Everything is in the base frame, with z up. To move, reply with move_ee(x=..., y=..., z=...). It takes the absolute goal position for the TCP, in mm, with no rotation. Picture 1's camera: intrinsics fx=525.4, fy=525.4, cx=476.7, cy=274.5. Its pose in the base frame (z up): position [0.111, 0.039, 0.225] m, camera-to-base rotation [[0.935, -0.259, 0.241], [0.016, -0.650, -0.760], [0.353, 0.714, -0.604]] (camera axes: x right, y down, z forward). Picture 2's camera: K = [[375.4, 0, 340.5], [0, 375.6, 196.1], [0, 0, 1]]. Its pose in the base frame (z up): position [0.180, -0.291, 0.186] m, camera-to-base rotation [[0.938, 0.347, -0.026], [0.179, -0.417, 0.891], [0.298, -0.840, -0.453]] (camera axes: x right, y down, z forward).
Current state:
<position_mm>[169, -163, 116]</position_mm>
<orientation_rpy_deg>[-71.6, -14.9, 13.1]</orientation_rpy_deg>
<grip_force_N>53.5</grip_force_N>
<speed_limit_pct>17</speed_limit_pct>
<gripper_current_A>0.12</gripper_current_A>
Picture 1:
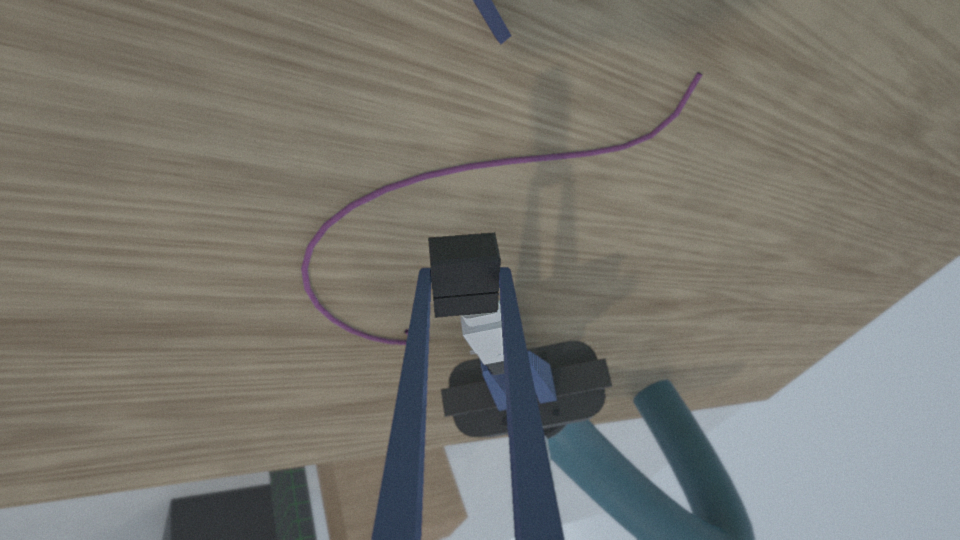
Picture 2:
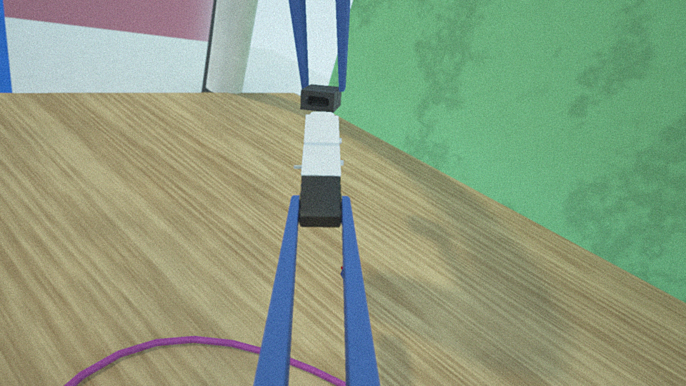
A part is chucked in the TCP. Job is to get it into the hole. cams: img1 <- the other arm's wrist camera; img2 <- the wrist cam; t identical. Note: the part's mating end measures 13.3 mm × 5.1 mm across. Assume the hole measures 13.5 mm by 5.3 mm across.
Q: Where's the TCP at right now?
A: [169, -163, 116]
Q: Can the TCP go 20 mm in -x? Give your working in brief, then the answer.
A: Now at [169, -163, 116]
Move by [-20, 0, 0]
x: 169 - 20 = 149
y: -163 + 0 = -163
z: 116 + 0 = 116
Answer: move_ee(x=149, y=-163, z=116)
